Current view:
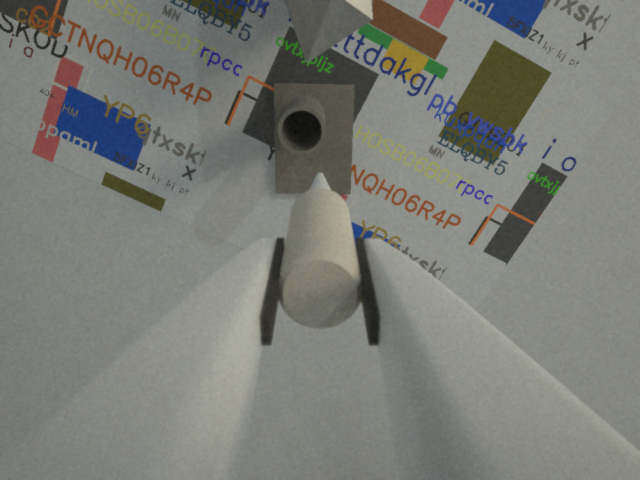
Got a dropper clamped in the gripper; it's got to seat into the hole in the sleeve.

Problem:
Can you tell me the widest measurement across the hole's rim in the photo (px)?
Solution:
41 px
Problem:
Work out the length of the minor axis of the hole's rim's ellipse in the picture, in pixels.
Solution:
40 px
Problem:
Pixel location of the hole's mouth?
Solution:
[301, 131]
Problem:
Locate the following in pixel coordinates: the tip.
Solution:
[320, 175]
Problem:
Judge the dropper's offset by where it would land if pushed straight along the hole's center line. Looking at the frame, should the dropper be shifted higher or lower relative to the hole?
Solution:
Higher
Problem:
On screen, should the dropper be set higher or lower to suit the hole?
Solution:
higher
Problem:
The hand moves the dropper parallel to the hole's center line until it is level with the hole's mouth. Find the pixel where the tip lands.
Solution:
[320, 137]
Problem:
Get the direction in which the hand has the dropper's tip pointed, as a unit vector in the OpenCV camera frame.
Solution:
[0.00, -0.36, 0.93]
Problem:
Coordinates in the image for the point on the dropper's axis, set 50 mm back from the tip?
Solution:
[320, 222]
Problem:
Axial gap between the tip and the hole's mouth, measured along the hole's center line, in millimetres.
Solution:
Hard to tell from nearly end-on: probably 72 to 98 mm. A look from the side would settle it.
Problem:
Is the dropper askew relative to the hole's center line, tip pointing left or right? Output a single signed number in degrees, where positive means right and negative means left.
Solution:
0
